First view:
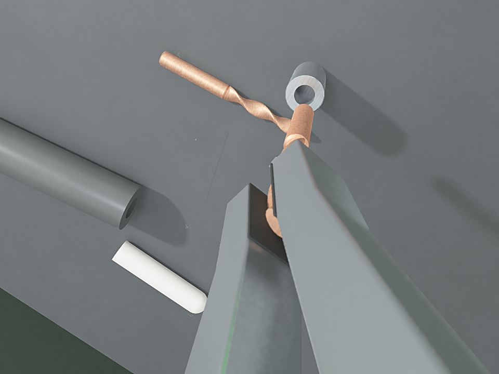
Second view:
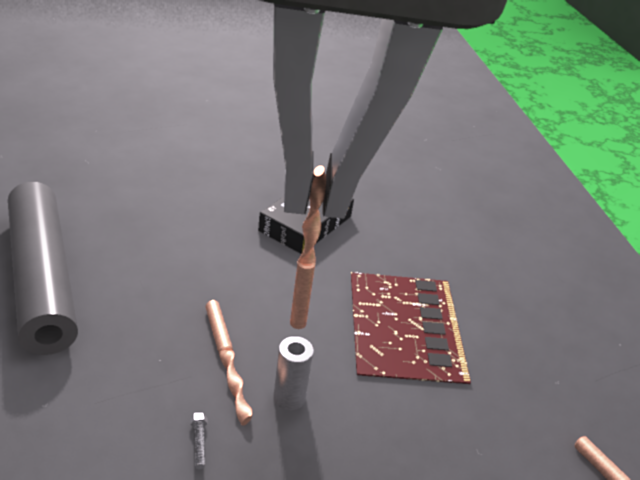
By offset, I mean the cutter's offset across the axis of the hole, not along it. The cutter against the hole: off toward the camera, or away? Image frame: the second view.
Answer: toward the camera
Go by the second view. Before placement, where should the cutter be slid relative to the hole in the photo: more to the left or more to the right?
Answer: It should be slid more to the right.
